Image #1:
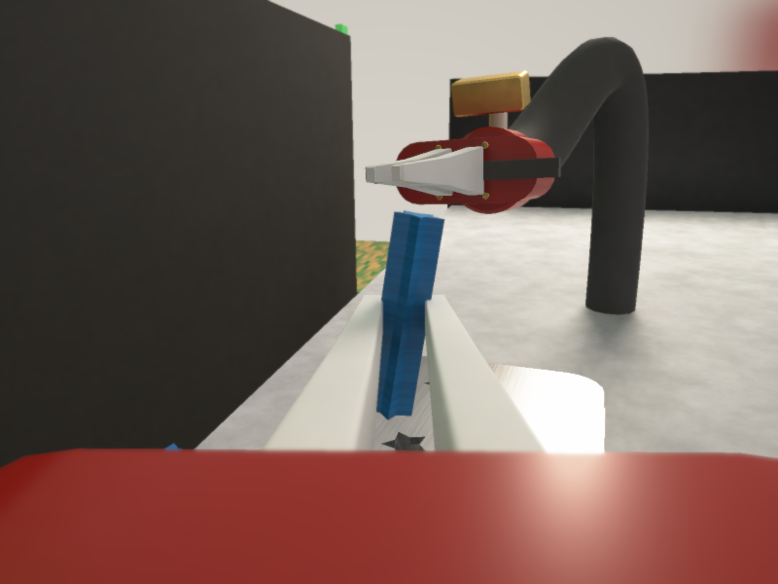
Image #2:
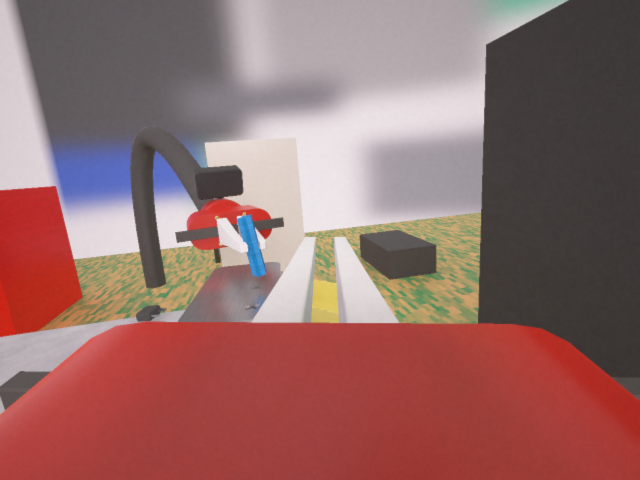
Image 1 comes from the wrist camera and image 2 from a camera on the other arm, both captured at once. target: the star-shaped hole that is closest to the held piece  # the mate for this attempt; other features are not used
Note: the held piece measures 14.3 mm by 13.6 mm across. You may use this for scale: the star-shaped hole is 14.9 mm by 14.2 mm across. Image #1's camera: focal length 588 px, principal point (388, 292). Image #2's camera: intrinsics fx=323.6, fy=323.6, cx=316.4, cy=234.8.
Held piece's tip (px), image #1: (388, 409)
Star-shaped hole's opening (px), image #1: (405, 444)
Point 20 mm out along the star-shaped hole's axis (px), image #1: (405, 385)
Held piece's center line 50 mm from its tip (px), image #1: (413, 249)
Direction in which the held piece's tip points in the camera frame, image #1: [-0.15, 0.96, 0.23]
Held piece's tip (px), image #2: (260, 274)
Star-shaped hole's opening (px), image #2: (256, 286)
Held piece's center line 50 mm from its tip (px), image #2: (247, 226)
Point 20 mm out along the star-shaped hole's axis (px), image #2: (254, 267)
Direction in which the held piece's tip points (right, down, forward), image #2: [0.19, 0.93, 0.31]
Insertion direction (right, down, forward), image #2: [0.08, 0.97, 0.21]
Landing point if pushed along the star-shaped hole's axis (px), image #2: (261, 285)
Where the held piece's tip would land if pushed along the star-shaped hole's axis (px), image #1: (388, 444)
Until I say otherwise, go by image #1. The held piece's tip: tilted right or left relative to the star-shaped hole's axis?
Left
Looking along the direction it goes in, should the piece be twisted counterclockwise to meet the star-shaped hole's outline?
No.
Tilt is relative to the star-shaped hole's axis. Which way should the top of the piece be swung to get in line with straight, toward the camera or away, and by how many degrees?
Toward the camera, 3°
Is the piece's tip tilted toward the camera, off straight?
Yes.
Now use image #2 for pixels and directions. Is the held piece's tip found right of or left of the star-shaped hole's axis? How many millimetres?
Right, 5 mm
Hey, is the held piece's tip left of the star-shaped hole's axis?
No
